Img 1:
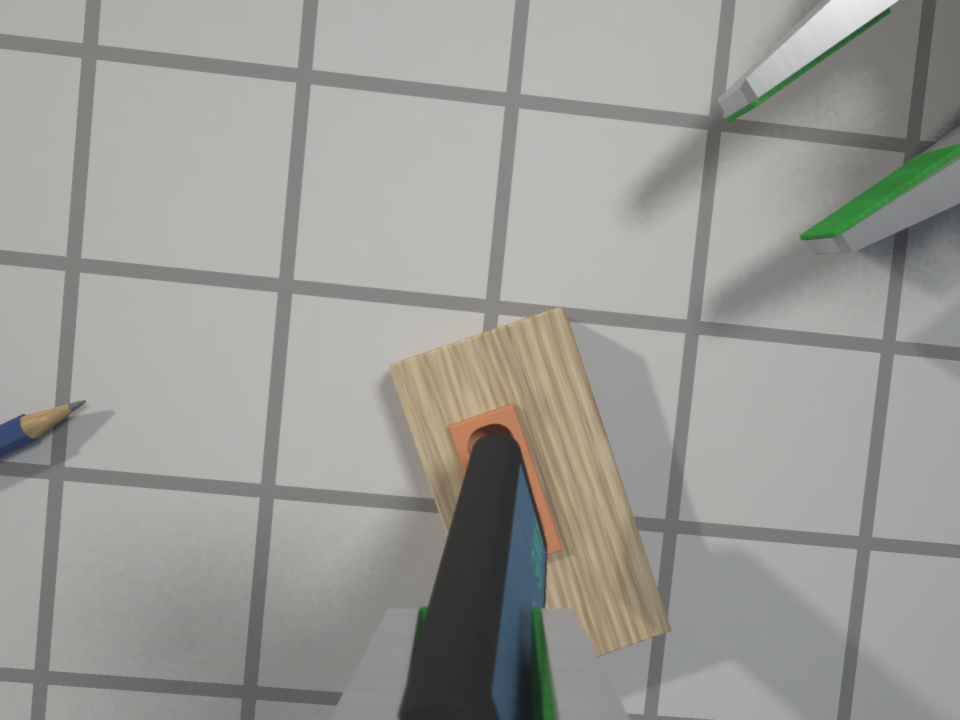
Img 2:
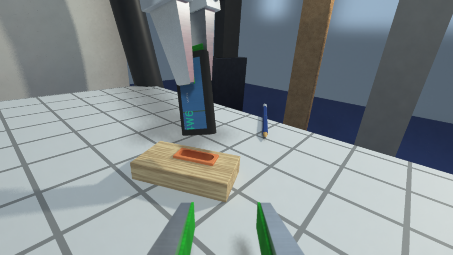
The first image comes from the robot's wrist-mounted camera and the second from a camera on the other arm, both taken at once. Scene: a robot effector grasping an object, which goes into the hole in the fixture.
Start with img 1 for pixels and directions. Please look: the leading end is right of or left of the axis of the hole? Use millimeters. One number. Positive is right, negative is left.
-0.8
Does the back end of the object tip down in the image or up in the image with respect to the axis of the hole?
Down
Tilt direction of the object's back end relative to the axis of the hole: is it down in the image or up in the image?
Down
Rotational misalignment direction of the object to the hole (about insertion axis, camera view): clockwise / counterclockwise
clockwise
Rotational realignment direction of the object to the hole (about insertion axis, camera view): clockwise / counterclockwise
counterclockwise
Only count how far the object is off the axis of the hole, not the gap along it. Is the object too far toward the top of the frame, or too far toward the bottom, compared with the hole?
Too far toward the top
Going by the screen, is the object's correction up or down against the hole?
The correction is down on the screen.
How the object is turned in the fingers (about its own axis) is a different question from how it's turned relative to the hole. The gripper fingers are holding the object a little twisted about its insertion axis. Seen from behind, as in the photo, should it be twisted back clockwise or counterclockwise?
Clockwise
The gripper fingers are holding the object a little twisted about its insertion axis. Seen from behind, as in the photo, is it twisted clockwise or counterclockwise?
Counterclockwise
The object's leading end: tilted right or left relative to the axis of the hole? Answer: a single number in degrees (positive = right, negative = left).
+9
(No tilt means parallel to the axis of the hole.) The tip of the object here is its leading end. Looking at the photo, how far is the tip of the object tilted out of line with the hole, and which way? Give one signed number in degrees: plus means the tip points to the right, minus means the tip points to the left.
9°
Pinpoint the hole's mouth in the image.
[506, 489]
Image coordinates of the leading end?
[510, 499]
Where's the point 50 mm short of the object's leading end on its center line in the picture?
[482, 700]
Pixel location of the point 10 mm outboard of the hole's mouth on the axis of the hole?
[510, 499]
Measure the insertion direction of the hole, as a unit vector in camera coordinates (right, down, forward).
[-0.04, -0.04, 1.00]
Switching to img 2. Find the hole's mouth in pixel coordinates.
[196, 154]
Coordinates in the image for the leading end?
[199, 134]
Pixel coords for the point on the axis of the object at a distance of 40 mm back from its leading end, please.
[193, 84]
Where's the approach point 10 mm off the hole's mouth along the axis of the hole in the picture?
[196, 144]
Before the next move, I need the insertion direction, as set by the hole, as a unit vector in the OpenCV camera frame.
[-0.05, 0.93, 0.37]
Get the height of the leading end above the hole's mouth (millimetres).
19.7 mm
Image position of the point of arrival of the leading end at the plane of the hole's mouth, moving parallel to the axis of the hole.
[199, 155]
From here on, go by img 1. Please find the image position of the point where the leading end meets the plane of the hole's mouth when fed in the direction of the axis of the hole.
[502, 478]
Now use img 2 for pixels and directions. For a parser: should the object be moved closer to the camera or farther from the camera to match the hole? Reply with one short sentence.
It should be moved farther from the camera.
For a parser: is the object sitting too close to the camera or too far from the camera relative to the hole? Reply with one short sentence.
It is too close to the camera.
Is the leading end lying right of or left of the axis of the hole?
Right
